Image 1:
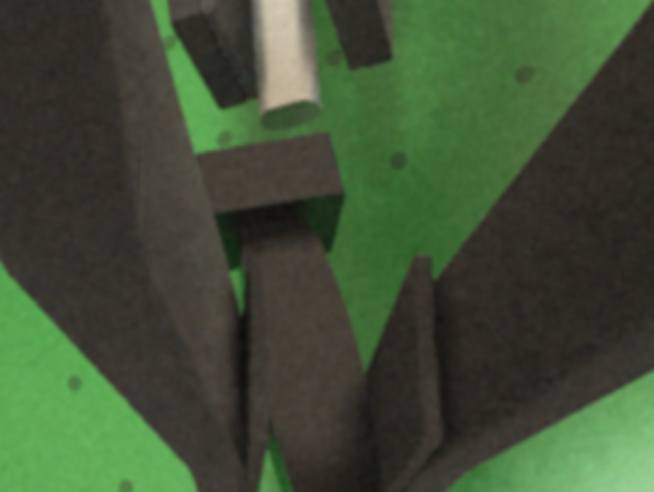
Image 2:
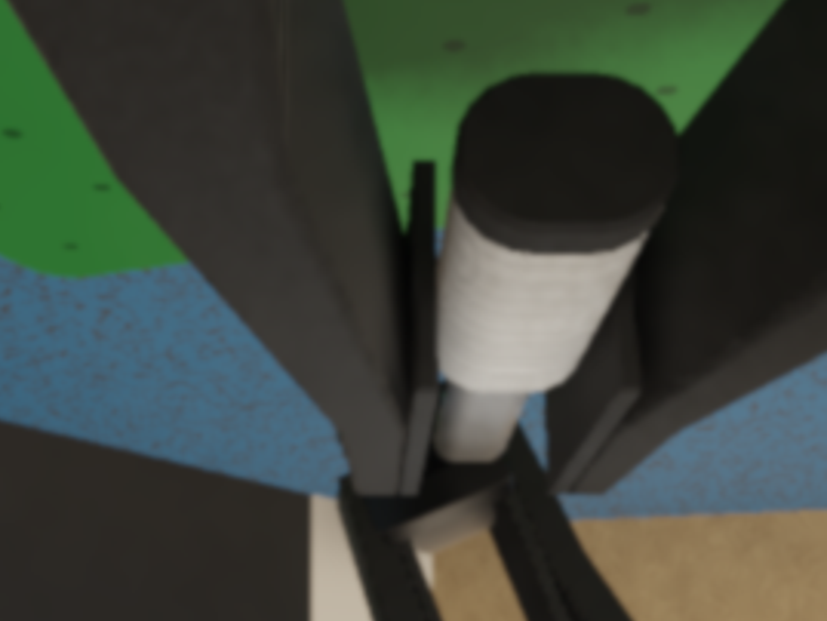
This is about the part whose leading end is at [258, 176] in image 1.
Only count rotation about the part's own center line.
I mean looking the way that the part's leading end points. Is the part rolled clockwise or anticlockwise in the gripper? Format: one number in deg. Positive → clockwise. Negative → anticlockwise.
1
